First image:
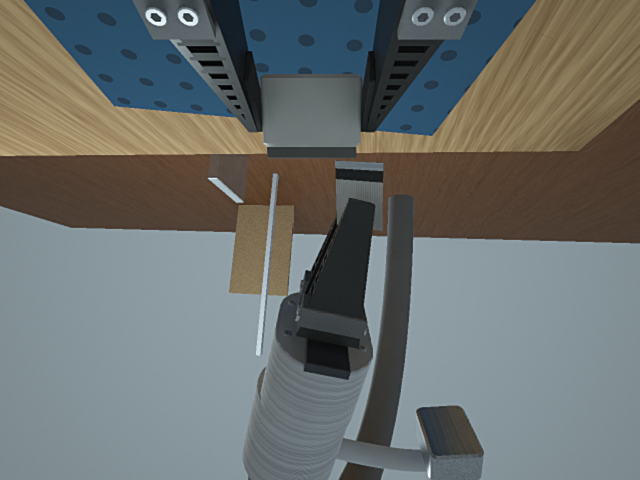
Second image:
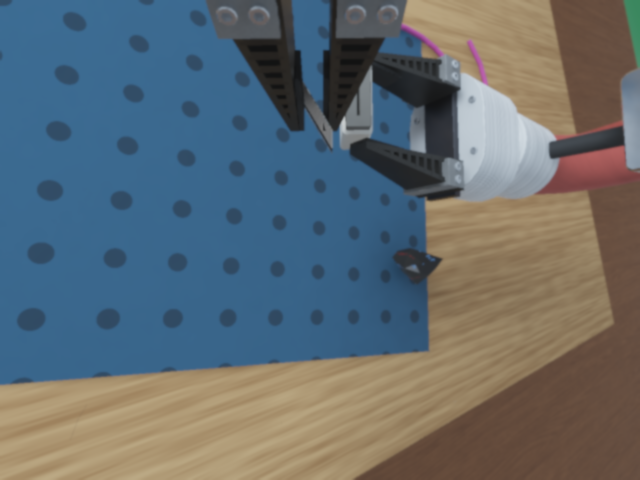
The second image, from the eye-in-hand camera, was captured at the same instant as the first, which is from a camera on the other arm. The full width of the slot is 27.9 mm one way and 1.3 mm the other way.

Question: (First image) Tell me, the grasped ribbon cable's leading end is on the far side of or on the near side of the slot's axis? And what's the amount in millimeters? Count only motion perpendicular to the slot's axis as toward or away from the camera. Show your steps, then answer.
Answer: The first image: leading end at [358, 161], slot at [312, 156]
The second image: leading end at [318, 130], slot at [358, 89]
Let g be the gap along the axis, d the offset away from the first image's camera, and s the offset to the right in the first image
s ≈ 22.6 mm
In the first image it looks 2.7 mm out along the axis: 0.99 g - 0.13 d + 0.01 s = 2.7
In the second image it looks -15.6 mm across the axis (right is positive): -0.97 d + 0.25 s = -15.6
Solving: g = 5.4 mm, d = 21.9 mm
Final answer: Far side, 21.9 mm
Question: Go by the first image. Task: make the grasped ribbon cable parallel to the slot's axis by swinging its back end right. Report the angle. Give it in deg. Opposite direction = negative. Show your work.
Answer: Leading end at [358, 161]
10 mm back along its center line: [358, 180]
If it were straight, that would be at [357, 180]
The difference has a component of 0.9 px right
At about 1.9 px/mm, that's 0.9 / 1.9 = 0.5 mm
Its back end leans asin(0.5 / 10) = 3° that way, so its leading end points left
Final answer: -3
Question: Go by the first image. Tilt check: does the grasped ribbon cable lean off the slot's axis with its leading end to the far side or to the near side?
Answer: Near side
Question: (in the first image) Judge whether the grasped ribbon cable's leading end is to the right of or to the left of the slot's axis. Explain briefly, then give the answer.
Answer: Leading end at [358, 161], slot at [312, 156]
Gap along the axis ≈ 5.3 mm
Pushed straight in, it lands at [358, 151]
Its miss has a component of 46.5 px right
Scale that way ≈ 2.05 px/mm
Offset = 46.5 / 2.05 = 22.7 mm
Final answer: Right
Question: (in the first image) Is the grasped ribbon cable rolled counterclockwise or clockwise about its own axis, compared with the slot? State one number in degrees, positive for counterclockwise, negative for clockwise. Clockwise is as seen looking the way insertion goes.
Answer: +30
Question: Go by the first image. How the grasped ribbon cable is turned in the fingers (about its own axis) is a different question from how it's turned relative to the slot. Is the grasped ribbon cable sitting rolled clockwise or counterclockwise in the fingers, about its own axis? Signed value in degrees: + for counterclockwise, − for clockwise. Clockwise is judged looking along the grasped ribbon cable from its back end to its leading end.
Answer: +30
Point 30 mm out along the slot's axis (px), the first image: [312, 218]
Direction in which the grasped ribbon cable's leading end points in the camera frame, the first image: [-0.05, -0.93, -0.37]
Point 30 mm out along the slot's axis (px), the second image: [364, 55]
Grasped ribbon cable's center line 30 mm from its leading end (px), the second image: [315, 106]
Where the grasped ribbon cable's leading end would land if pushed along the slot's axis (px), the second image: [318, 134]
